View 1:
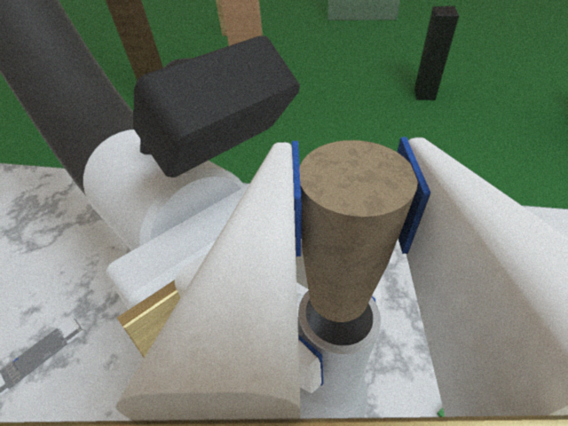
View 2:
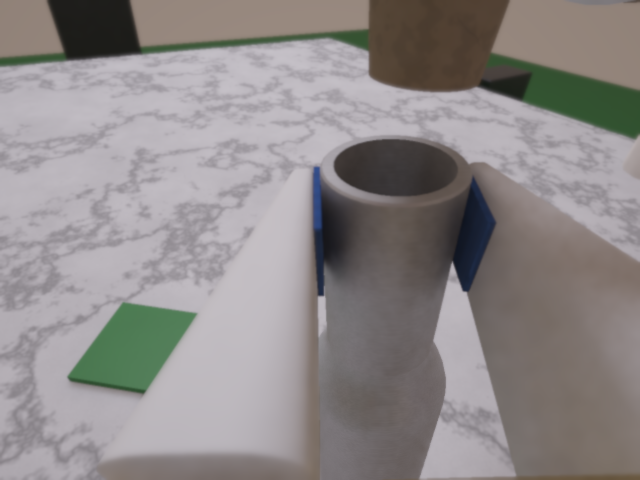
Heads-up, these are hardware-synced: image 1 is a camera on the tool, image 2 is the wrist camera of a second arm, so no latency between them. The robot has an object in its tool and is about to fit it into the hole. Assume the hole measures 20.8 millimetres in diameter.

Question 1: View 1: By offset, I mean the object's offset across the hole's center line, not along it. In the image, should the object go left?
No

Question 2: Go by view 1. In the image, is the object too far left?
Yes

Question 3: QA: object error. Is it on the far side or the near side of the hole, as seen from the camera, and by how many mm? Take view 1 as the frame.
Near side, 3 mm

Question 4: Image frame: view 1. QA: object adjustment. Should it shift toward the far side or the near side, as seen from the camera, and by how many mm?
Far side, 3 mm

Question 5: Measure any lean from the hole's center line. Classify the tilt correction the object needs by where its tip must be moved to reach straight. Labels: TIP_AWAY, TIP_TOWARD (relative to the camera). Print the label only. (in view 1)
TIP_TOWARD

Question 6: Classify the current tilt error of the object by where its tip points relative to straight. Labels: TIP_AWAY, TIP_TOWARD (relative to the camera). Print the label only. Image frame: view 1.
TIP_AWAY

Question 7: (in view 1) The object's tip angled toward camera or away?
away
